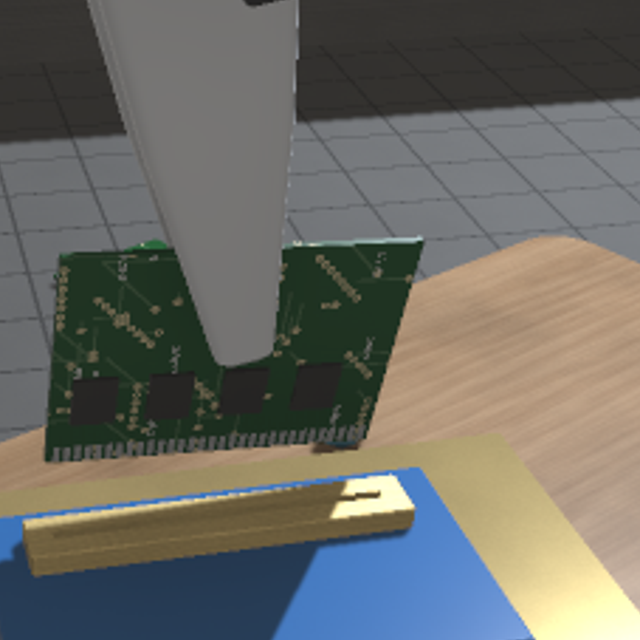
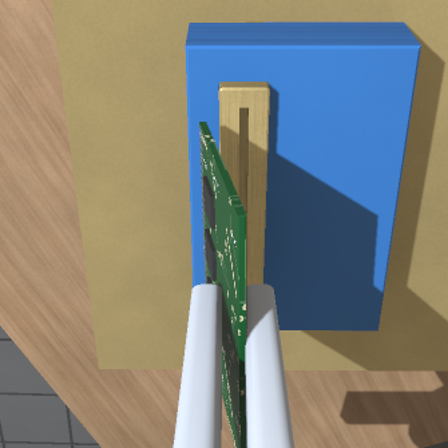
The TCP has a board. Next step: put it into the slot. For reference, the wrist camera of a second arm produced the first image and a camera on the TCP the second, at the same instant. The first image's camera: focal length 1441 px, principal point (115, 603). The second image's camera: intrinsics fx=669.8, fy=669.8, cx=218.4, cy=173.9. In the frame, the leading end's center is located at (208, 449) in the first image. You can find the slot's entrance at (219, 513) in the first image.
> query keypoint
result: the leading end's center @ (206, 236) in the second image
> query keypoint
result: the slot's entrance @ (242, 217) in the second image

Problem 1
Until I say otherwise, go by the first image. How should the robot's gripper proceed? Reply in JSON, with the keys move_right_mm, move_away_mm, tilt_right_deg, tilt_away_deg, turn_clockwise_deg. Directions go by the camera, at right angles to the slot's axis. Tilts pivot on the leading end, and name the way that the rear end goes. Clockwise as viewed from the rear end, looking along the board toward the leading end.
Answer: {"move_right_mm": 2.8, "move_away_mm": -9.0, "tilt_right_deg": -6, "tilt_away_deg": 10, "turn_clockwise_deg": 1}
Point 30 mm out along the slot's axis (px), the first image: (226, 374)
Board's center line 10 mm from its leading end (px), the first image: (215, 409)
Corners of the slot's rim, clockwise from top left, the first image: (53, 530), (376, 490), (381, 497), (56, 537)
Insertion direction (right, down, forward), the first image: [0.01, 0.78, 0.62]
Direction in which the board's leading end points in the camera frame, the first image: [-0.09, 0.66, 0.75]
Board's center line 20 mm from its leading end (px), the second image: (220, 280)
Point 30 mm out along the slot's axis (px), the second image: (244, 289)
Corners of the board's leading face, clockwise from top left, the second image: (199, 126), (206, 125), (212, 329), (206, 330)
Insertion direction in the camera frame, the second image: [0.01, -0.50, 0.87]
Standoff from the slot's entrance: 9 mm
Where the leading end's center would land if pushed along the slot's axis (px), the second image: (207, 217)
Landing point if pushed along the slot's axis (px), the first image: (206, 486)
